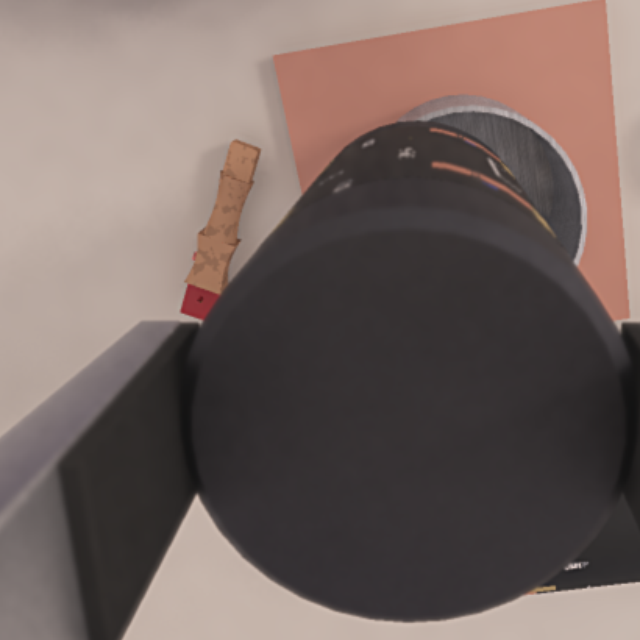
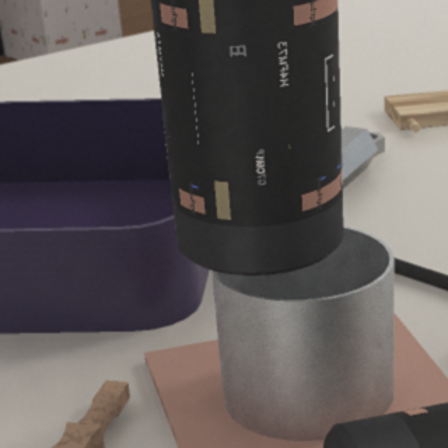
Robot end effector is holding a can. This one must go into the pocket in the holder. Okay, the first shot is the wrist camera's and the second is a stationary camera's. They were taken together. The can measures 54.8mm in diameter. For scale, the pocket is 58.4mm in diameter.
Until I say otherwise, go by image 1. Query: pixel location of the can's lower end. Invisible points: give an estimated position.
[417, 232]
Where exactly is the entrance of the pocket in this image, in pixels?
[469, 228]
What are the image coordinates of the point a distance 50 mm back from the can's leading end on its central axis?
[415, 287]
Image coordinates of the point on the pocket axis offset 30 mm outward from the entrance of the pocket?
[476, 255]
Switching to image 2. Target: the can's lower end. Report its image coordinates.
[261, 241]
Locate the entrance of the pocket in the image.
[302, 259]
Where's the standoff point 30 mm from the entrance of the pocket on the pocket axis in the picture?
[298, 174]
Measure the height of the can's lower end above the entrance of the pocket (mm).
7.7 mm
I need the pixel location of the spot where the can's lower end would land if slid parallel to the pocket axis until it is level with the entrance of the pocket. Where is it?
[262, 262]
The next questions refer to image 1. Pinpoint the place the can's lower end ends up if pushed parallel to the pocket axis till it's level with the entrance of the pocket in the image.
[417, 226]
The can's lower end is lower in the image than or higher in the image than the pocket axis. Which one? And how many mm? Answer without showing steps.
higher, 0.4 mm
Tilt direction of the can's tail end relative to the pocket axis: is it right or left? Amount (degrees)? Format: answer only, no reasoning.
0 degrees
